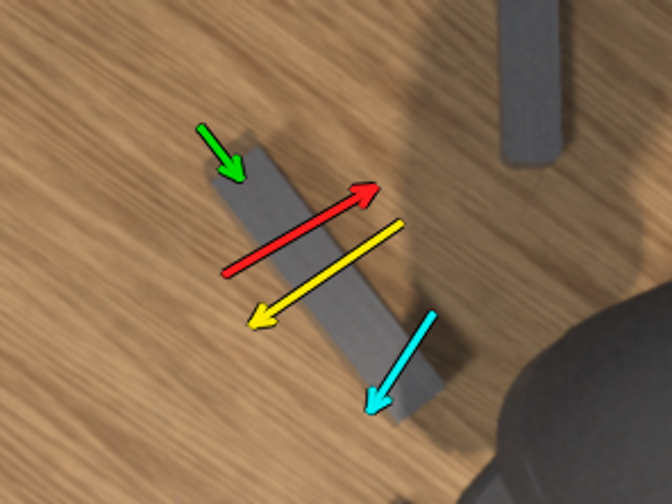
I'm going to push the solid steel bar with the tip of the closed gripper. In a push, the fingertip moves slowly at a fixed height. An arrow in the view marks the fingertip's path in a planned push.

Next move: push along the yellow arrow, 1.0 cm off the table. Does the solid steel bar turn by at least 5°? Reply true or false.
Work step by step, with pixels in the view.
The push goes from (400, 223) to (253, 324).
In the view, it goes mostly left.
The center of mass is at (326, 289).
The push's line passes above the center of mass.
Pushing left, above the center of mass, turns it counterclockwise.
Answer: true
